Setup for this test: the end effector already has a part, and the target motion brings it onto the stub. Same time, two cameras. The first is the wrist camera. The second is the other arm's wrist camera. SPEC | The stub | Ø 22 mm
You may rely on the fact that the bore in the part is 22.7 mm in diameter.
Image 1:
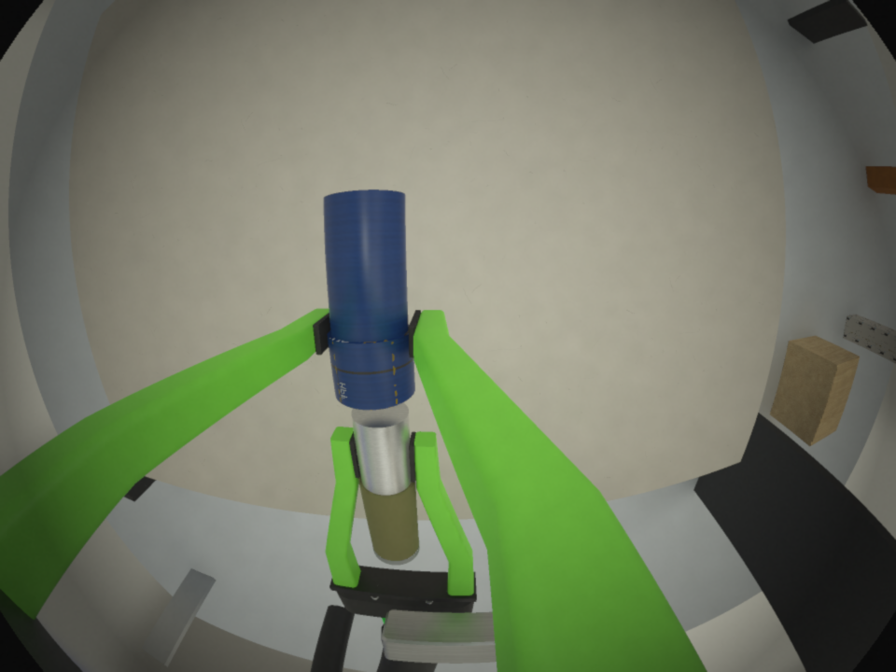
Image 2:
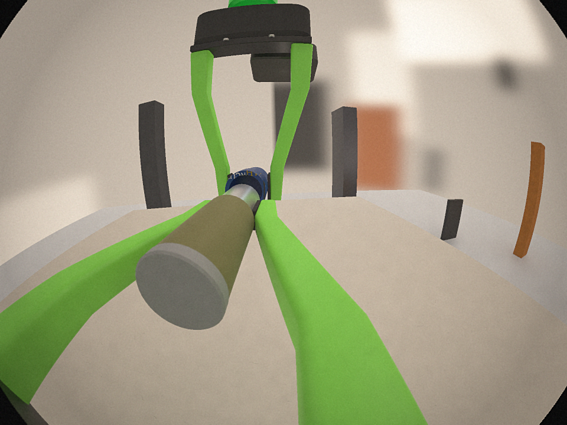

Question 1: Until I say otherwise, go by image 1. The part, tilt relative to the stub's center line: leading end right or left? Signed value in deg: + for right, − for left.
1

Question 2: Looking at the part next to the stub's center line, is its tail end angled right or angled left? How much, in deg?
Left, 1°

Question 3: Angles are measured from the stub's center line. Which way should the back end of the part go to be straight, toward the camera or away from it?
Toward the camera, by 2°.

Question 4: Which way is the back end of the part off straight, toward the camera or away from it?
Away from the camera, by 2°.

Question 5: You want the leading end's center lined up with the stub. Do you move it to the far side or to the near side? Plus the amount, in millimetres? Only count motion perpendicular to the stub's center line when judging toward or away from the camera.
Far side, 3.8 mm

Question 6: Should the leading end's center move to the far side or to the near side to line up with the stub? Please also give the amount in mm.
Far side, 3.8 mm
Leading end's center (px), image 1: (375, 390)
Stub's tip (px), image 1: (379, 411)
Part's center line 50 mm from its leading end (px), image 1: (365, 244)
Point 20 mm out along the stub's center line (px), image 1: (376, 363)
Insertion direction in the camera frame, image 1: [-0.02, 0.95, 0.32]
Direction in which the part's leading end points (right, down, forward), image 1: [0.01, 0.96, 0.29]
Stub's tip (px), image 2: (242, 201)
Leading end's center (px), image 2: (245, 191)
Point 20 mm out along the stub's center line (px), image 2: (247, 194)
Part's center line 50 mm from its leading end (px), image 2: (253, 181)
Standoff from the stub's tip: 11.0 mm
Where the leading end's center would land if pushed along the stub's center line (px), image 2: (242, 195)
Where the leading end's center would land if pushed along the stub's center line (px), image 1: (377, 417)
